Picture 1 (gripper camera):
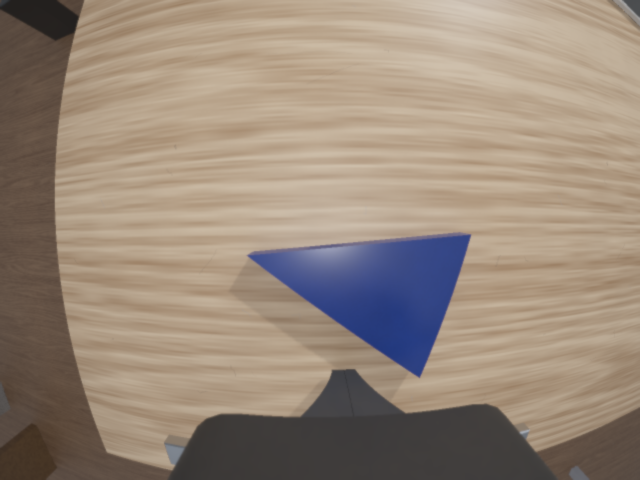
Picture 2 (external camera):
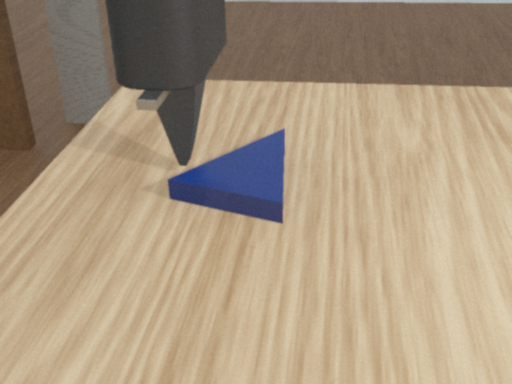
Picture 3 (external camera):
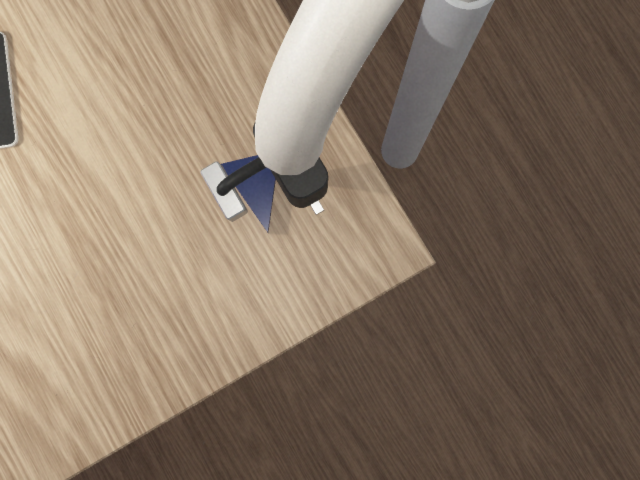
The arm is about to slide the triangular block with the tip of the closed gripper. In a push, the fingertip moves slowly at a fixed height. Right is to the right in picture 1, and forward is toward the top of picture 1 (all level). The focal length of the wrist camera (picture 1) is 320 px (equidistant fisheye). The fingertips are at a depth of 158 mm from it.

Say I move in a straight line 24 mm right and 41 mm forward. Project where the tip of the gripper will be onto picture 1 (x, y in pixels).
(392, 297)

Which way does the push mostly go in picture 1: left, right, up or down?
up

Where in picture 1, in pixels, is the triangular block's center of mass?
(382, 290)

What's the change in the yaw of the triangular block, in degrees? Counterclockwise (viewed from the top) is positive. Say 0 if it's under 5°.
26
